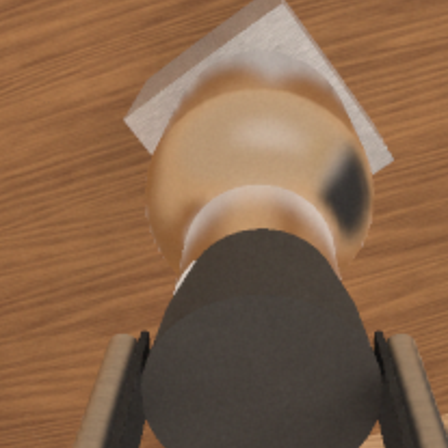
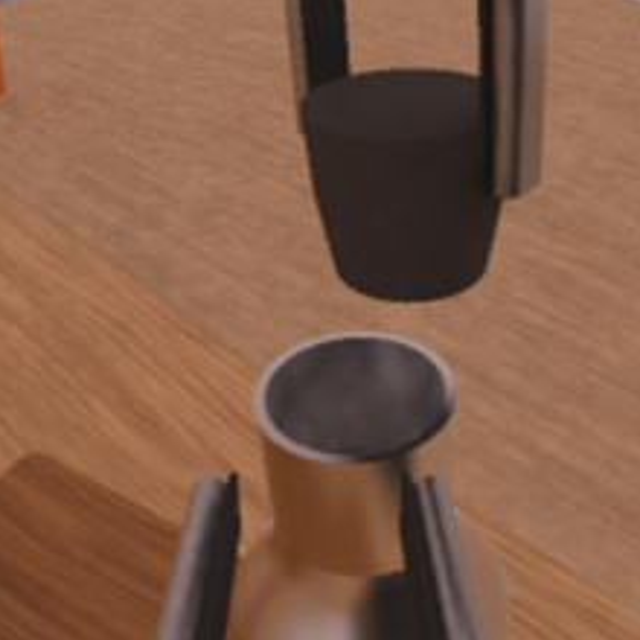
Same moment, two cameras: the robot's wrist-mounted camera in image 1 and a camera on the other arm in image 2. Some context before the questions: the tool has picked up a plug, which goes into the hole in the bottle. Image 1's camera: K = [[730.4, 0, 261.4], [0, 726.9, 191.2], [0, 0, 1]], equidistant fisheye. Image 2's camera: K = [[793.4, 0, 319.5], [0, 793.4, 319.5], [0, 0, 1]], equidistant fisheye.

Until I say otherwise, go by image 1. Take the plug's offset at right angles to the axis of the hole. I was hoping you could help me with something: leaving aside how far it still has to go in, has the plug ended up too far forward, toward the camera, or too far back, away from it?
forward

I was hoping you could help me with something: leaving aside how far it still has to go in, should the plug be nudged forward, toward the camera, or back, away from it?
back
